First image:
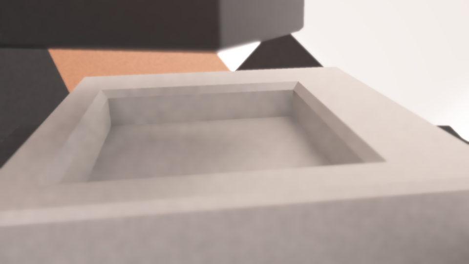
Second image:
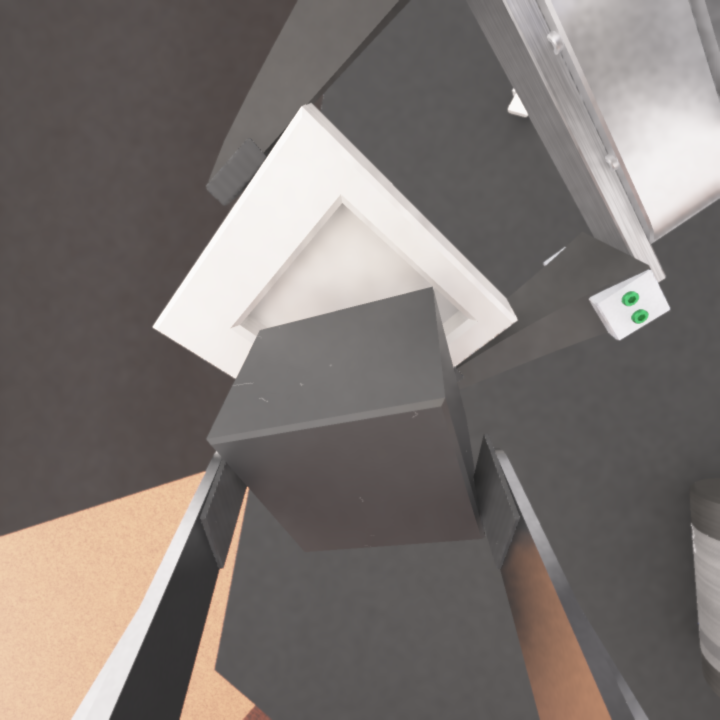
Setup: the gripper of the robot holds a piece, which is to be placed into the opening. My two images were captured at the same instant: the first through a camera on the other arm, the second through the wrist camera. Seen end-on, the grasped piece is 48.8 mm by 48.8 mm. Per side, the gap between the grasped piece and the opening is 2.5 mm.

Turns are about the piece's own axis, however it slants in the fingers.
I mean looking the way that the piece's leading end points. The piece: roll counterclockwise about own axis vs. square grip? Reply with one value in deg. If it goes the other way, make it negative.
19

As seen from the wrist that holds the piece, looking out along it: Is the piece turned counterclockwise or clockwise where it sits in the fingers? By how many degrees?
Counterclockwise, 19°
